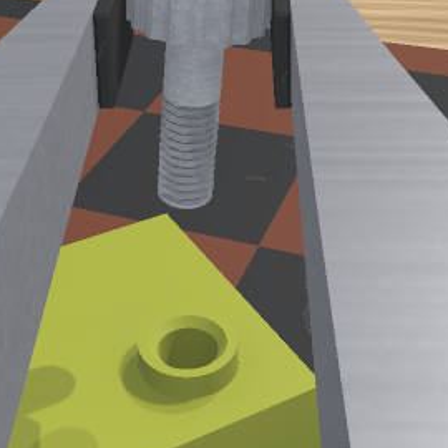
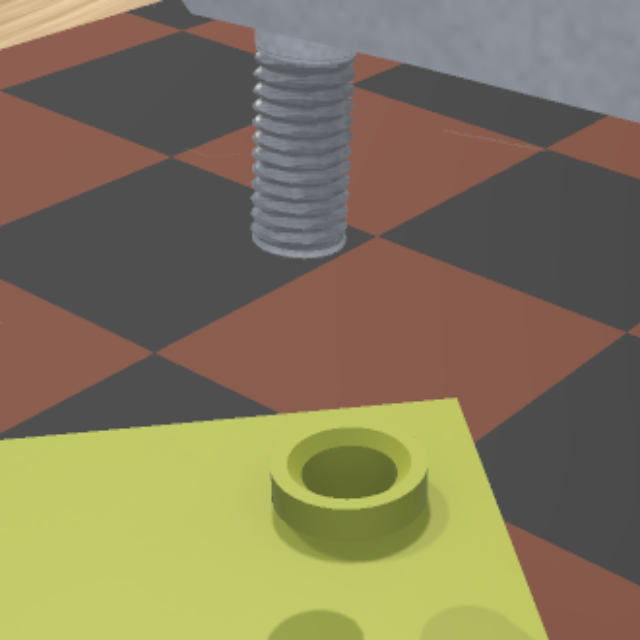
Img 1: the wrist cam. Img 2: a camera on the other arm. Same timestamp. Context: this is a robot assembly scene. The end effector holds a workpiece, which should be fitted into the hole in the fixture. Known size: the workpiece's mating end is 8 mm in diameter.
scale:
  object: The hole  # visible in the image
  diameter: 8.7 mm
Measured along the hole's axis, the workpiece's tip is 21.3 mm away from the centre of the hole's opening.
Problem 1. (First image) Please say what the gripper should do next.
Tilt the workpiece's top 5° left and 3° away from the camera, pivoting on its bottom. Shift the workpiece 0.40 cm towards the camera. Then guide it straight in.
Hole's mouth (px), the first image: (187, 341)
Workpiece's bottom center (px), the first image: (184, 193)
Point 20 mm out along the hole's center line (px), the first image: (183, 218)
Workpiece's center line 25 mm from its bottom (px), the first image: (196, 31)
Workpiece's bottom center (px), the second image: (298, 240)
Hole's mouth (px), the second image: (349, 461)
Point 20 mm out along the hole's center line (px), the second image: (344, 264)
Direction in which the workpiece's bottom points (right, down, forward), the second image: [-0.11, 0.86, 0.49]
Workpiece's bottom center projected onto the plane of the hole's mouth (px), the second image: (308, 452)
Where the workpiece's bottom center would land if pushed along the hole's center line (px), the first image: (189, 322)
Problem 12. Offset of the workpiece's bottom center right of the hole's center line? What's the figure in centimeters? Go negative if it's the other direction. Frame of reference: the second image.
-0.37
